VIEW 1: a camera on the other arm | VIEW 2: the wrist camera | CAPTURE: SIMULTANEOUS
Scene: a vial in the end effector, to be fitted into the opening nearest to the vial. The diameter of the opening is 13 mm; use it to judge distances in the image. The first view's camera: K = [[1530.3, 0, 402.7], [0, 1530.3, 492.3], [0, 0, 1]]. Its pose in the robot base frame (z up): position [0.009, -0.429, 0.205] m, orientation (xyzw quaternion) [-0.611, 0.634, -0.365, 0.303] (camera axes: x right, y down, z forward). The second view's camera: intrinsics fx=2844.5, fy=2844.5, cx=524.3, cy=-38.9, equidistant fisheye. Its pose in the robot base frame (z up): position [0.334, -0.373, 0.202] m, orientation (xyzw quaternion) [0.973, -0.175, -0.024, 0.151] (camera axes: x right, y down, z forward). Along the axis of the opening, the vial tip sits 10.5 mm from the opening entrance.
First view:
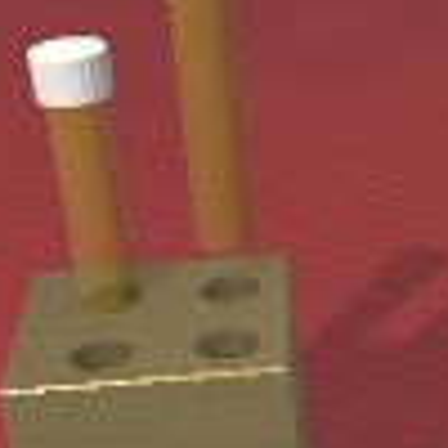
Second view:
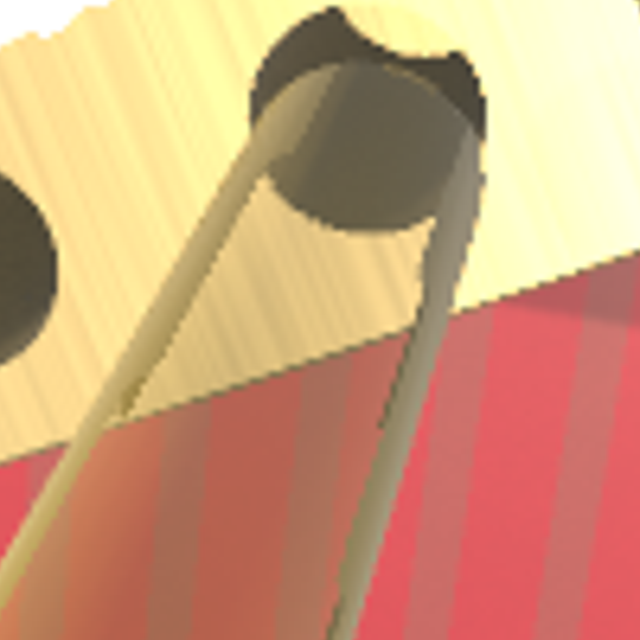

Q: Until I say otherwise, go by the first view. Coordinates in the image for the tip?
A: (226, 241)
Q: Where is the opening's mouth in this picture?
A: (230, 288)
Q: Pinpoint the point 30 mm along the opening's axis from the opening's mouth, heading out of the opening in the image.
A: (213, 155)
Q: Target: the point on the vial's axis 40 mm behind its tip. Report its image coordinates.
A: (207, 58)
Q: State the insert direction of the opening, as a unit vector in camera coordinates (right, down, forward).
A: [0.06, 0.83, 0.56]
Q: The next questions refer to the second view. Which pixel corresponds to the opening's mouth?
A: (367, 119)
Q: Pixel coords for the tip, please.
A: (367, 172)
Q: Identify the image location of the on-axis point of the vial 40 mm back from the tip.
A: (224, 502)
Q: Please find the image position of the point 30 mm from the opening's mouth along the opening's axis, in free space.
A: (306, 288)
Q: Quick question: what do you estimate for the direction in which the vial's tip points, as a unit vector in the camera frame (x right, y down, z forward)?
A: [0.08, -0.24, 0.97]
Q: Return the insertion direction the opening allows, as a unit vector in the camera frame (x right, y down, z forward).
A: [0.04, -0.19, 0.98]
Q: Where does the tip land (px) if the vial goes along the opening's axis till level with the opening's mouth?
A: (384, 120)
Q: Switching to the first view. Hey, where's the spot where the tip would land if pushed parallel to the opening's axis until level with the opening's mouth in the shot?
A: (232, 286)
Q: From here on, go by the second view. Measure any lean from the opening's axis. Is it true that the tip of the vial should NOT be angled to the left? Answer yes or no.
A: no
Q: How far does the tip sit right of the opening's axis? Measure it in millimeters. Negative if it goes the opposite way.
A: +0.9
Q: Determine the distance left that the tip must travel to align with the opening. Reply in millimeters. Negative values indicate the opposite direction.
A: +0.9
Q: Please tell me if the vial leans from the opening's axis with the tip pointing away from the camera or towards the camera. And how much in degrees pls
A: Towards, 3.4°
